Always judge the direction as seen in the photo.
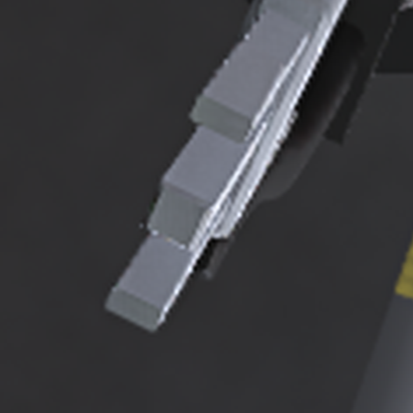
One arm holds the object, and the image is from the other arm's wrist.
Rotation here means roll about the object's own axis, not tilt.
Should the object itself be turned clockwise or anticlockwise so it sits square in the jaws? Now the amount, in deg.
4 degrees anticlockwise
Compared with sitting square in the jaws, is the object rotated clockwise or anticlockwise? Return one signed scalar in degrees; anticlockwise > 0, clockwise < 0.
-4
